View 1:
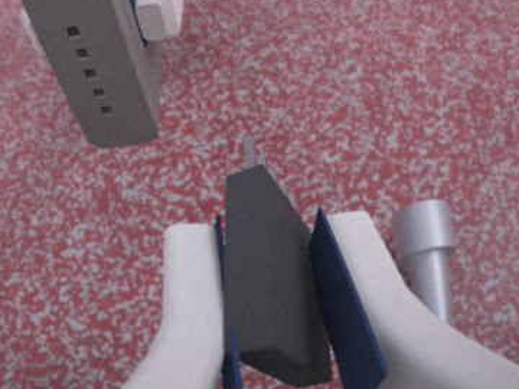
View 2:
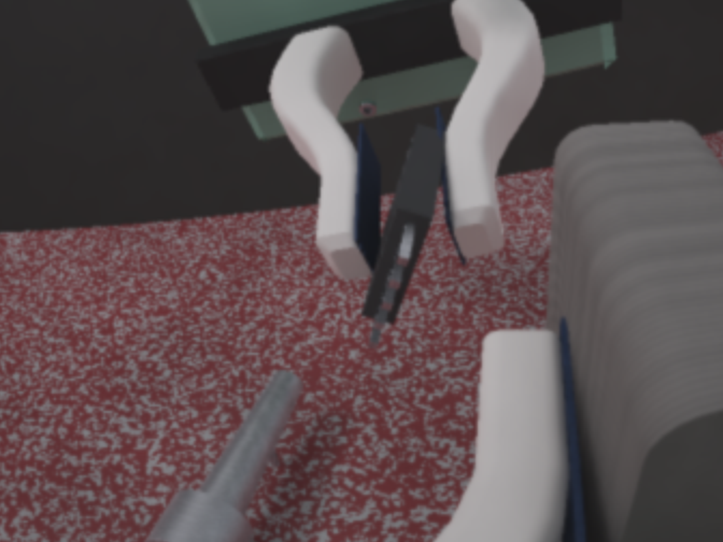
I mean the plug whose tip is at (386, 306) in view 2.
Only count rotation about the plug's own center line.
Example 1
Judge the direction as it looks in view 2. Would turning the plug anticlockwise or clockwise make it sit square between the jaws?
Anticlockwise

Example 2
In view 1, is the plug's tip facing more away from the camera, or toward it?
Away

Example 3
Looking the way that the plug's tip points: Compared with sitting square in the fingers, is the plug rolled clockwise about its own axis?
No

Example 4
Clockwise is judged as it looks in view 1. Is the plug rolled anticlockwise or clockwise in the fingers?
Anticlockwise

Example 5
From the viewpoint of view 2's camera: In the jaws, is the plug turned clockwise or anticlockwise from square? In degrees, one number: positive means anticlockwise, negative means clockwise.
-31
